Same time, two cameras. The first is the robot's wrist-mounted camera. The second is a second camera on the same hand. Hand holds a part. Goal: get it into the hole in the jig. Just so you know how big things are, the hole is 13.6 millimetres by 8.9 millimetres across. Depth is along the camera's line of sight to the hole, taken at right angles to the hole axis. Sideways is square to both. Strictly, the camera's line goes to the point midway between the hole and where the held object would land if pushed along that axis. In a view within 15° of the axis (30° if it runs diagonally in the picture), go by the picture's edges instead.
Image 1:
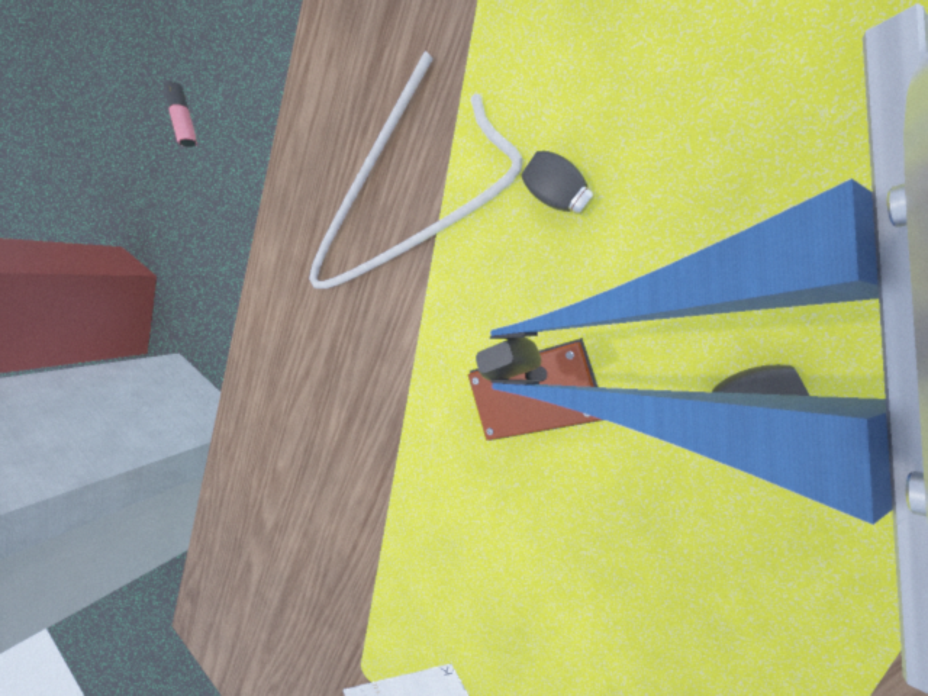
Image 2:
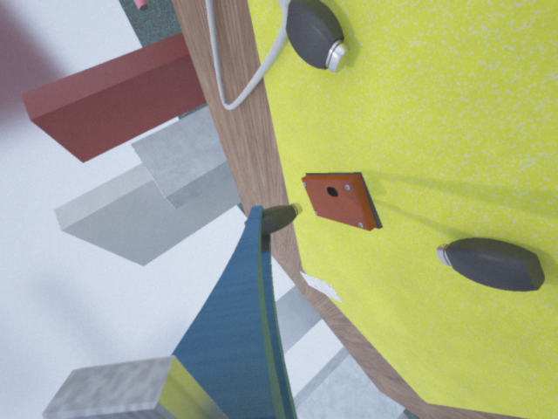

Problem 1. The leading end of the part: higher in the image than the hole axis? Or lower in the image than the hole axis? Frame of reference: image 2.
higher
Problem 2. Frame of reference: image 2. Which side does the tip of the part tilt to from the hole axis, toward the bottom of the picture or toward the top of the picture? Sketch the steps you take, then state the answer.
Tip at (298, 207)
20 mm back along its center line: (273, 218)
If it were straight, that would be at (274, 222)
The difference has a component of 3.7 px toward the top of the picture
At about 1.5 px/mm, that's 3.7 / 1.5 = 2.5 mm
Its tail end leans asin(2.5 / 20) = 7° that way, so its tip points toward the bottom of the picture
Answer: down
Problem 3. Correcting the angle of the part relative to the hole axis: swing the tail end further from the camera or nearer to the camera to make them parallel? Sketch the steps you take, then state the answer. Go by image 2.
If it were straight, the part would be seen about 68° from end-on
It's seen about 64° from end-on
Its tail end leans 68 - 64 = 4° nearer to the camera, so its tip points further from the camera
Answer: further
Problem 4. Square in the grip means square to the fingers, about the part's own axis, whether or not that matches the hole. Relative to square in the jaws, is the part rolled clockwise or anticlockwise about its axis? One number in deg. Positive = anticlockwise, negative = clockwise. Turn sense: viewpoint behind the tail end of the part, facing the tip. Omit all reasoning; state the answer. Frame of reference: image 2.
+18
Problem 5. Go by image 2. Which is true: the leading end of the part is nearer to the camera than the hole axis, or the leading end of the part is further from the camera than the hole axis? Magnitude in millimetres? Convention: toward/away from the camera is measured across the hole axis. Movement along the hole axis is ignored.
nearer, 13.8 mm
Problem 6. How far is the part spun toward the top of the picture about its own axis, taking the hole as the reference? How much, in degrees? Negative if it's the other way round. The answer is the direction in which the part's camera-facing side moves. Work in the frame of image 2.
+5
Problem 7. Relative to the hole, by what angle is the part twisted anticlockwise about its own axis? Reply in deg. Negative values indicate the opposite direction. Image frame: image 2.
+5
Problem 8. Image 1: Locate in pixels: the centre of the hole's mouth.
(536, 374)
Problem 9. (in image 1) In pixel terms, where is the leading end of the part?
(528, 362)
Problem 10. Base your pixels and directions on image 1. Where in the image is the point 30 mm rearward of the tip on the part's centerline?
(501, 358)
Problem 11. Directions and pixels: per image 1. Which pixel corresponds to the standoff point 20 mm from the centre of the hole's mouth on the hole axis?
(523, 379)
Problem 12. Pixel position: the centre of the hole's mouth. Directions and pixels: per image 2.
(332, 191)
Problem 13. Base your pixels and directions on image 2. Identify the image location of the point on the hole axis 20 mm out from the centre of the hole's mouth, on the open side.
(313, 204)
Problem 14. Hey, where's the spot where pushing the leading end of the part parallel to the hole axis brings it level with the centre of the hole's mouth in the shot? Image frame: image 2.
(338, 182)
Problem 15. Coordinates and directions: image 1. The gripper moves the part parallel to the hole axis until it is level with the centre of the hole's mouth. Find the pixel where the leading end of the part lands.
(550, 355)
